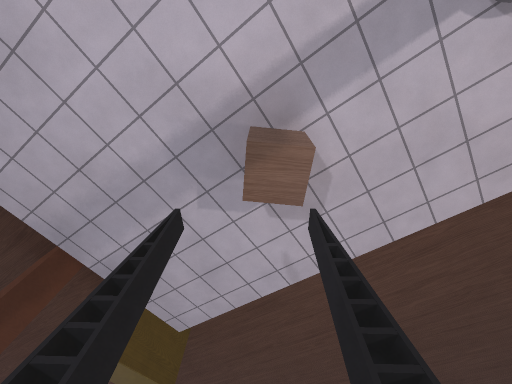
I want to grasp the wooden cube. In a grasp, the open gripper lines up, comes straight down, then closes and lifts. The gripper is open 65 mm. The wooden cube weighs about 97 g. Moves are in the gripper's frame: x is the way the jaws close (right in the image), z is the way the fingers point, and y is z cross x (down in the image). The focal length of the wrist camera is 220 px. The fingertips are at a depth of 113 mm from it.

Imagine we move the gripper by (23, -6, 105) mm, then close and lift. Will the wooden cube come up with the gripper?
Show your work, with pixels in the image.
Open fingertips: (243, 146) and (314, 146)
Their height above the table: 27 mm
Way in: clear.
The fingers overlap it by 28 mm from their tips.
Width at the pads: 55 mm
Once gripped, the pads press on it head-on.
Weight: about 97 g
Center of mass: (275, 164), 17 mm horizontally from the middle of where it's gripped
The pads can hold that.
Answer: Yes.
